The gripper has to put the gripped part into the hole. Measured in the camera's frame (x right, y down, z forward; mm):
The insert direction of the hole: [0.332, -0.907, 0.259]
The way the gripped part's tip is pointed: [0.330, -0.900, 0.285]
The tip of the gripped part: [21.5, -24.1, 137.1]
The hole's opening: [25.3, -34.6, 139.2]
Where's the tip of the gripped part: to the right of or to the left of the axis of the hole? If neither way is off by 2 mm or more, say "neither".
neither
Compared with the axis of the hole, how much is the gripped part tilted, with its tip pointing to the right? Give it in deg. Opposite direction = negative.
0
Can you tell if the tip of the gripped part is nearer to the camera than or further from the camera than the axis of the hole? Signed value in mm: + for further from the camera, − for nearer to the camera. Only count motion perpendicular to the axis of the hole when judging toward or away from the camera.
+0.8
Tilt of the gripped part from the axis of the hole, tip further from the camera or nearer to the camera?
further
